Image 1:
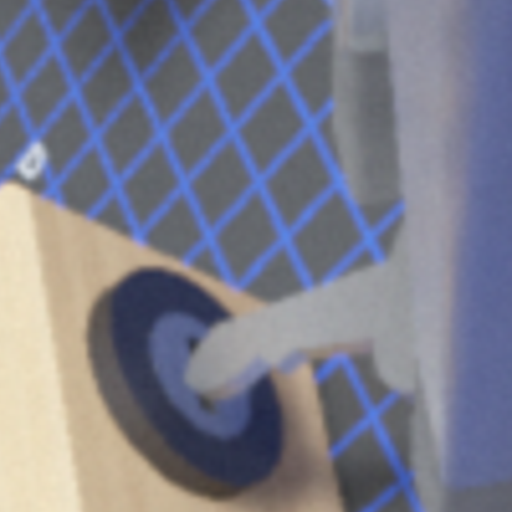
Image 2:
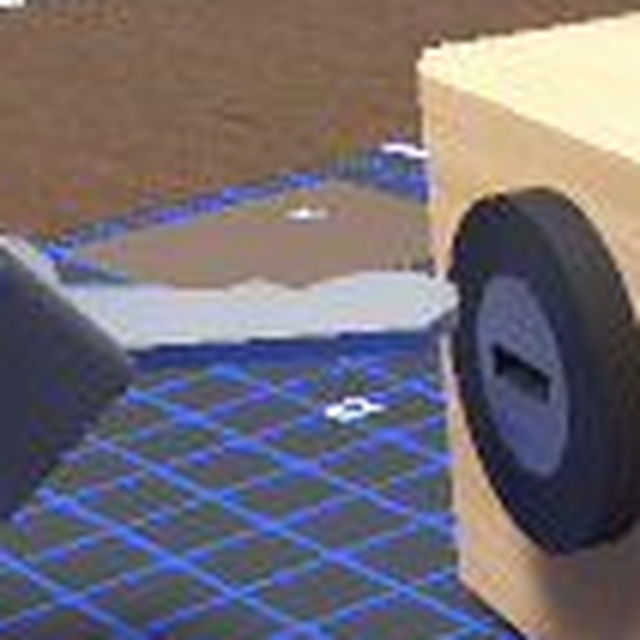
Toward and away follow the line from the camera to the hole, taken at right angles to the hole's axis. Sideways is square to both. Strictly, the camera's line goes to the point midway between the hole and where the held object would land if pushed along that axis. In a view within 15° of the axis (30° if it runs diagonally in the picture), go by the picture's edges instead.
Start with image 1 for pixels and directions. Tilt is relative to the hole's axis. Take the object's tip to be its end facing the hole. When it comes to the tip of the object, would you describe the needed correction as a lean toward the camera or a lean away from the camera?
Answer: Toward
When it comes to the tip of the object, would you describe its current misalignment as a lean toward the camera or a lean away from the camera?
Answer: Away
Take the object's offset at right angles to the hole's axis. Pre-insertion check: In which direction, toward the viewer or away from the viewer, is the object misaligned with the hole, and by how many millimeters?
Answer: Toward the viewer, 6.1 mm
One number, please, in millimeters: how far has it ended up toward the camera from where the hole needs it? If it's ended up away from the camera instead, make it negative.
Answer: +6.1 mm
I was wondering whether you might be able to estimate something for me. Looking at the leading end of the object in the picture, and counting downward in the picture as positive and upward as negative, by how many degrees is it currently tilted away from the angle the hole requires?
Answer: -10°
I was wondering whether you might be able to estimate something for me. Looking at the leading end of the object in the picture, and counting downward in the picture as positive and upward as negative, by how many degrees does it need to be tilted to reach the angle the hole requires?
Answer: +10°
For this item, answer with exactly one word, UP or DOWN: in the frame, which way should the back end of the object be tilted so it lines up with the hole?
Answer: UP
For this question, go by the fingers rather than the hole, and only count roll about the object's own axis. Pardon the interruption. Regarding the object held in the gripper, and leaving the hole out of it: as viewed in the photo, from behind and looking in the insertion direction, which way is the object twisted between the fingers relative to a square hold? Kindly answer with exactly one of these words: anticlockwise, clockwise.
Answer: clockwise
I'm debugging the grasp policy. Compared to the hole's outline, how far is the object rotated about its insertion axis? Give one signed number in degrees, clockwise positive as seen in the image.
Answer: 15°
